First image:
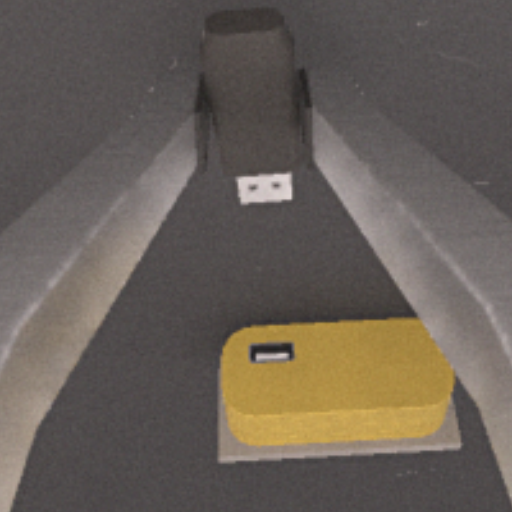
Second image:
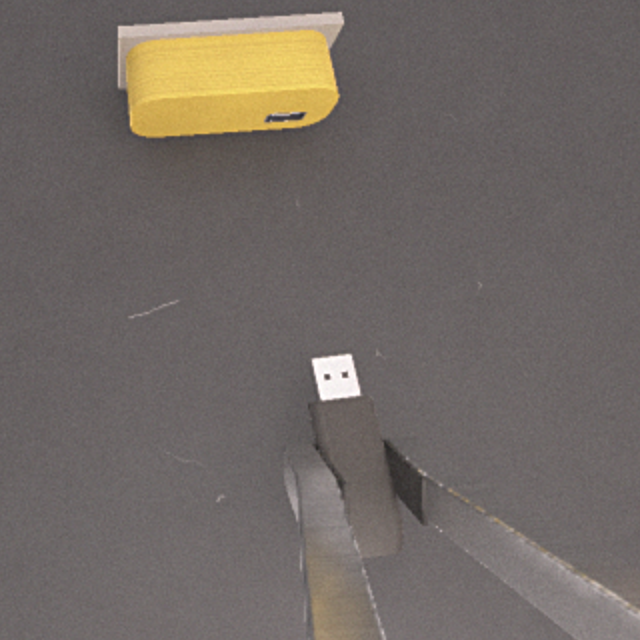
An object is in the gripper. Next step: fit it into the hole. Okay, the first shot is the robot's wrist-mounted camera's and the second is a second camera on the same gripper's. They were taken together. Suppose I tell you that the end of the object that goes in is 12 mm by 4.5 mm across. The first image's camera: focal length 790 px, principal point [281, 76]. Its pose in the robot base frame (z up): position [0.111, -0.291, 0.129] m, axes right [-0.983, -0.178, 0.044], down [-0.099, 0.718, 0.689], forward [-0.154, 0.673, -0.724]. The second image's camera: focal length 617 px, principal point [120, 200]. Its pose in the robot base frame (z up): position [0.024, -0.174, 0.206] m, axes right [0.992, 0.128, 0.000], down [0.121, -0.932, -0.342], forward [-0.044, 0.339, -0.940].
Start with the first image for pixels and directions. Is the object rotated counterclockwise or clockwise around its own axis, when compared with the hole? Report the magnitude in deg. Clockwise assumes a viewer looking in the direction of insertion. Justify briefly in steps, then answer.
Across its tip, its midline runs from [240, 196] to [292, 192]
Matched to the hole, that would run from [240, 196] to [292, 192]
So it's rolled about 0°
Answer: 0 degrees
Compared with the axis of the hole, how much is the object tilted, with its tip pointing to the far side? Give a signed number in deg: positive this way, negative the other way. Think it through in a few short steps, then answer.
If it were straight, the object would be seen about 38° from end-on
It's seen about 38° from end-on
Its rear end leans 38 - 38 = 0°
Answer: 0
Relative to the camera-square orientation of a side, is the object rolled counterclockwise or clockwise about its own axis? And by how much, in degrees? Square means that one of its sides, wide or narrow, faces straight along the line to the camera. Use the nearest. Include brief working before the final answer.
Across its tip, its midline runs from [240, 196] to [292, 192]
Square to the camera, that would run from [240, 197] to [292, 190]
So it's rolled about 4° clockwise
Answer: 4 degrees clockwise
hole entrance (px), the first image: [271, 352]
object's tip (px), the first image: [266, 194]
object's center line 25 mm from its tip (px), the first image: [256, 121]
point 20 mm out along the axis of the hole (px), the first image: [269, 319]
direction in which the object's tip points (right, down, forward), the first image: [0.07, 0.72, 0.69]
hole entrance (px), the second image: [285, 117]
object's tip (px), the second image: [329, 357]
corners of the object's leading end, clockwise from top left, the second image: [307, 360], [311, 358], [351, 353], [346, 355]
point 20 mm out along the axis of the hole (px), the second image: [295, 169]
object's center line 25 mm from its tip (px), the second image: [349, 445]
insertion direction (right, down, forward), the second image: [-0.08, -0.94, 0.34]
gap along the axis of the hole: 82.7 mm
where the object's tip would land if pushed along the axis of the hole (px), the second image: [283, 112]
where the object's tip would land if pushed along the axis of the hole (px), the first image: [276, 362]
